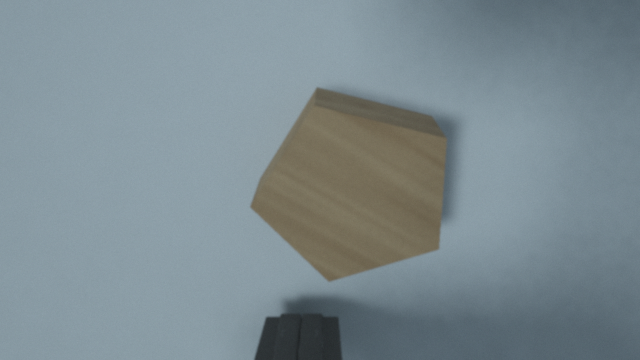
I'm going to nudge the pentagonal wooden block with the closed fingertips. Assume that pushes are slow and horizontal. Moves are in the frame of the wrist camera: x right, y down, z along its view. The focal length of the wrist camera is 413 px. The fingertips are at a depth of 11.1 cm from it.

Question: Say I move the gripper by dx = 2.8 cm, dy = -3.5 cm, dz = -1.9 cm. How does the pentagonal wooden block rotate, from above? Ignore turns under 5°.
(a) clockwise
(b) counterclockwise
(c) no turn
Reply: b
